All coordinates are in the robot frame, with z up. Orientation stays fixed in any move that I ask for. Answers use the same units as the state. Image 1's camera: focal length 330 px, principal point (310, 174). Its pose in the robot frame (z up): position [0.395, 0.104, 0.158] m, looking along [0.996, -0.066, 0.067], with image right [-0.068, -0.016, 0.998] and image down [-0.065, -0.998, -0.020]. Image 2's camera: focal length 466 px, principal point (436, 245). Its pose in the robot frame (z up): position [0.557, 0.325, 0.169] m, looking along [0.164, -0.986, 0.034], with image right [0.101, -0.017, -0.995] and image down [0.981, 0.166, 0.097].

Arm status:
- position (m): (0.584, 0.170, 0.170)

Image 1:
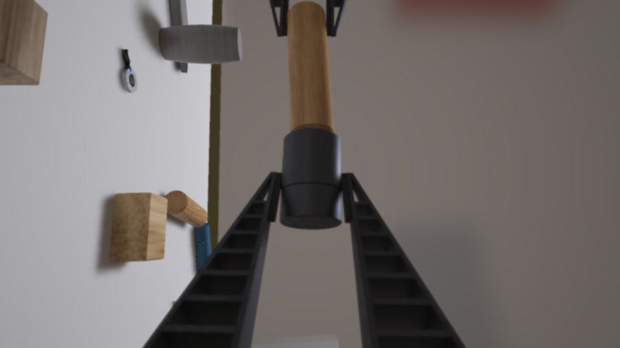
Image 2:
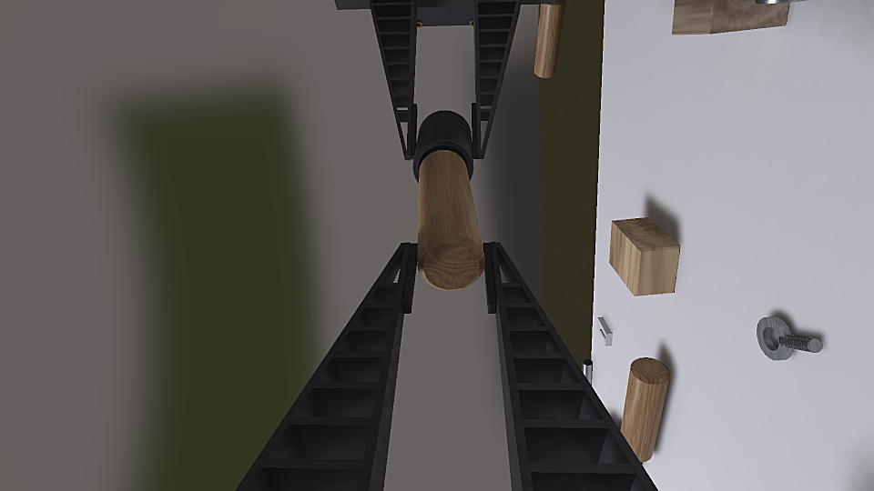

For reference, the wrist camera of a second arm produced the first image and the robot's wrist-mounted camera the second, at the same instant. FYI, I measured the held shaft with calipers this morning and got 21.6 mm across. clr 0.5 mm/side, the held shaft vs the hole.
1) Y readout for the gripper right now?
0.170
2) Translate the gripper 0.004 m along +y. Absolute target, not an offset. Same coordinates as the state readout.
(0.584, 0.174, 0.170)
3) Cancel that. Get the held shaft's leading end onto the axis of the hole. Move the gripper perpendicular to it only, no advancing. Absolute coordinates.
(0.584, 0.170, 0.170)
